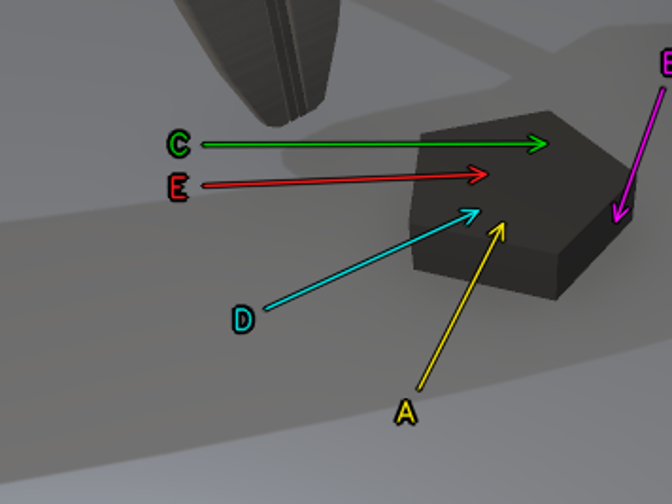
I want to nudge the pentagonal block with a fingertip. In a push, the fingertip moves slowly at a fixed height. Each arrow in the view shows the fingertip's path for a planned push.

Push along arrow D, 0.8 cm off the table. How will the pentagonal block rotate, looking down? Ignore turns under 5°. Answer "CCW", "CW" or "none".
none
